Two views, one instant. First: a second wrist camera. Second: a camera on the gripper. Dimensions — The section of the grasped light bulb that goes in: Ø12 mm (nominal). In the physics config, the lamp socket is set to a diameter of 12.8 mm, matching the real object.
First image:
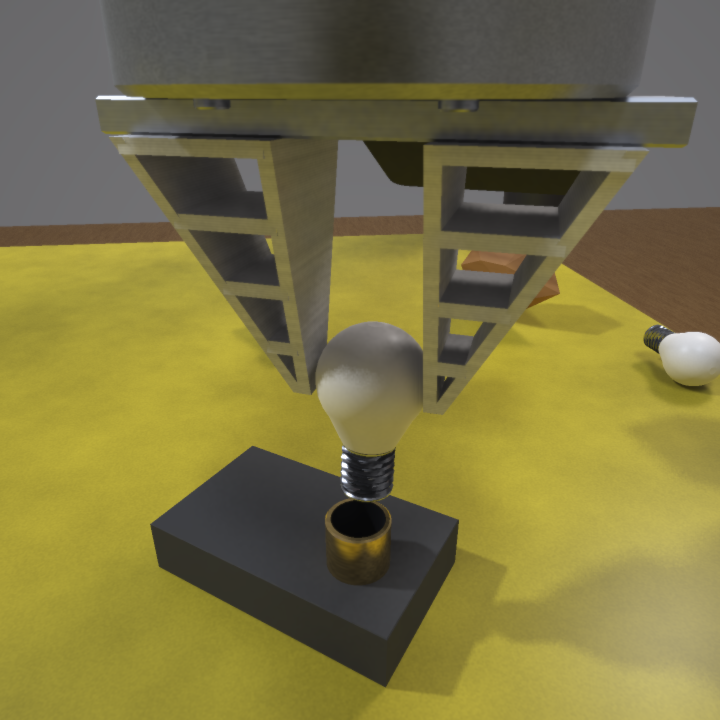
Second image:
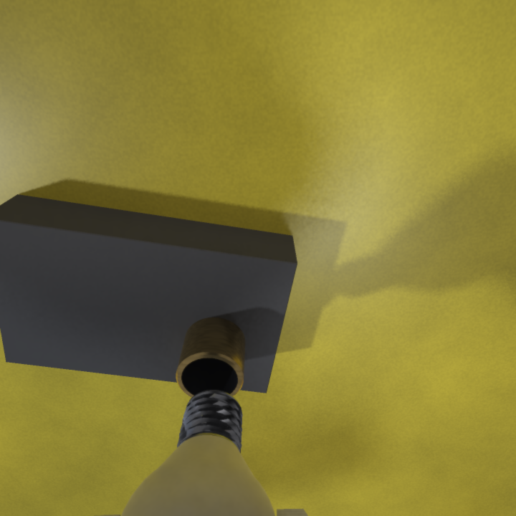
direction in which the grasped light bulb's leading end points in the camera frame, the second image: [-0.01, -0.38, 0.92]
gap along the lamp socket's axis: 9 mm
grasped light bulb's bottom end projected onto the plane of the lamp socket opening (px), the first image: (366, 519)
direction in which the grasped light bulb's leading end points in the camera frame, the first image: [-0.05, 0.94, 0.35]
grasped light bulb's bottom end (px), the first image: (366, 487)
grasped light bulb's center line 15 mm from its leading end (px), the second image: (206, 475)
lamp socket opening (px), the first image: (358, 518)
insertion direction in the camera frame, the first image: [0.00, 0.90, 0.43]
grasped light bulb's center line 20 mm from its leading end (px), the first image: (371, 406)
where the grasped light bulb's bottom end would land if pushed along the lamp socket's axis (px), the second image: (217, 378)
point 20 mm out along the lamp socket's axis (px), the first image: (358, 445)
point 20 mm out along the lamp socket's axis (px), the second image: (197, 460)
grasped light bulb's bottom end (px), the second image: (213, 411)
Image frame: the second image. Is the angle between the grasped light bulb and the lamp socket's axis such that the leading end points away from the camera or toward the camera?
away
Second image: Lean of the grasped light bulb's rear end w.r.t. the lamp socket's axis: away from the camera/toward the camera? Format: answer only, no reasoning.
toward
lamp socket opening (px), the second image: (209, 379)
